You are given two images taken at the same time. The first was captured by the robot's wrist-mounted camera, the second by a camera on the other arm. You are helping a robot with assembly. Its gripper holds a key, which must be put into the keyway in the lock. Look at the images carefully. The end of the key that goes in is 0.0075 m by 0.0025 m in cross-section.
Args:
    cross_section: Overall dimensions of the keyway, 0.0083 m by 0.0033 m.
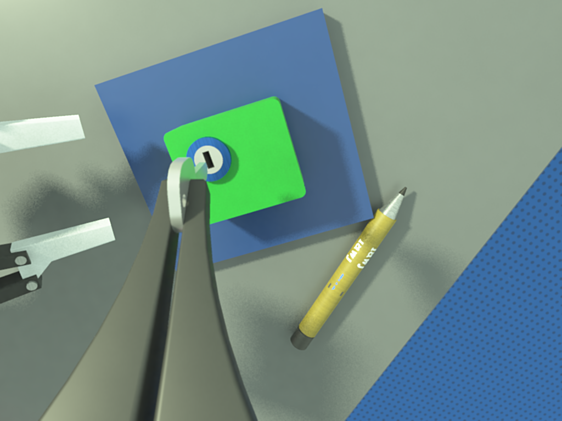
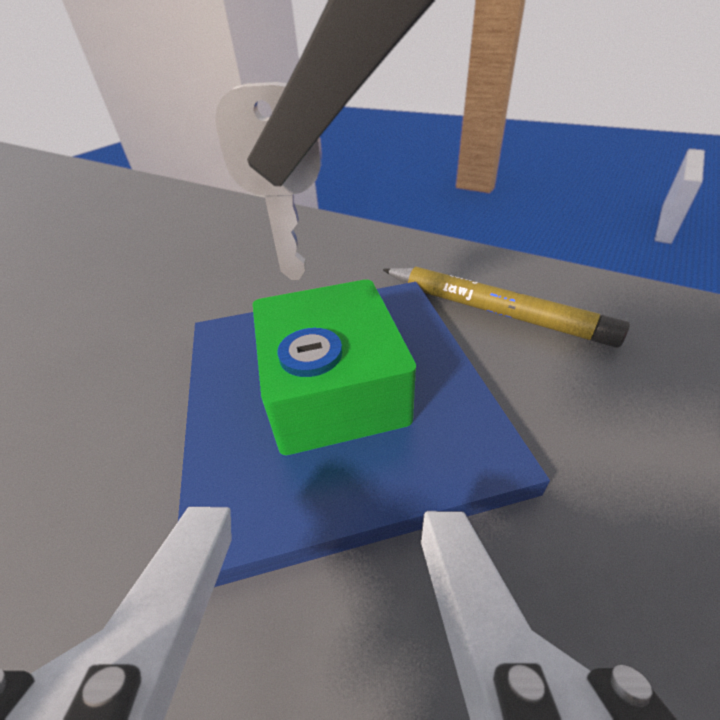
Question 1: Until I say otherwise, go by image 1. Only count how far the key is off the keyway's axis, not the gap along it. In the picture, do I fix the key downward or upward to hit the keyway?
Fix it downward in the picture.

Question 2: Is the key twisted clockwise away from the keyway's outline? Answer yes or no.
Yes

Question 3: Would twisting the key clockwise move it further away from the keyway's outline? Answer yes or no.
Yes

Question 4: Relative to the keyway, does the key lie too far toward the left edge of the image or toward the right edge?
It lies too far toward the right edge.
